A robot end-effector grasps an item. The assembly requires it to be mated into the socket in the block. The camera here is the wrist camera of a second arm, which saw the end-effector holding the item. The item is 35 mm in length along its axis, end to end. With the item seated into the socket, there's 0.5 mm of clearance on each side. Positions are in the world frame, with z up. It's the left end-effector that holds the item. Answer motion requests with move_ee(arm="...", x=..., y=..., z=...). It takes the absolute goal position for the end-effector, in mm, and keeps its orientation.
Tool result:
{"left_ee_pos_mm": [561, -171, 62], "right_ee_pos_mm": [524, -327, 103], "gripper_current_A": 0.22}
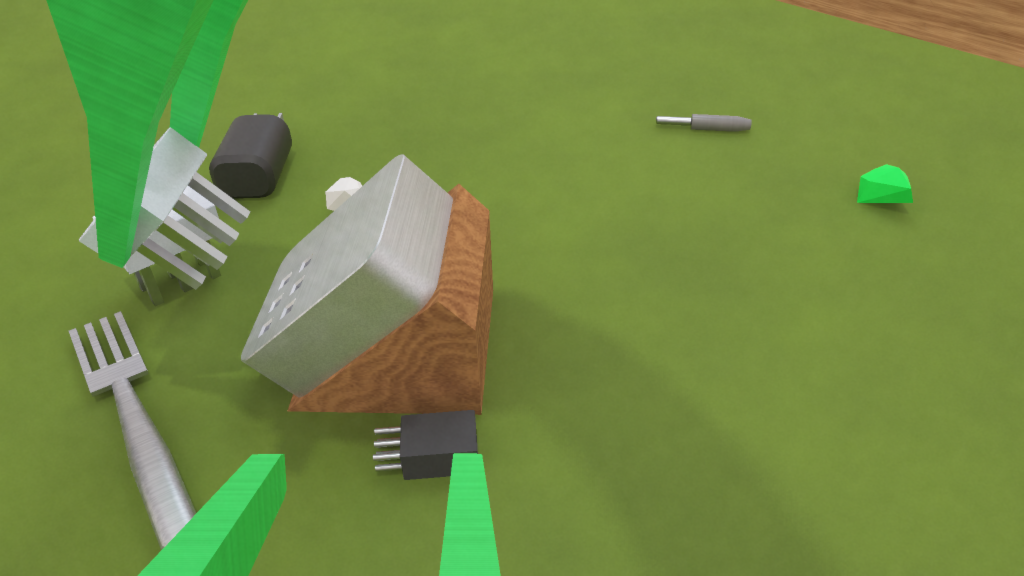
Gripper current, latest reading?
0.22 A
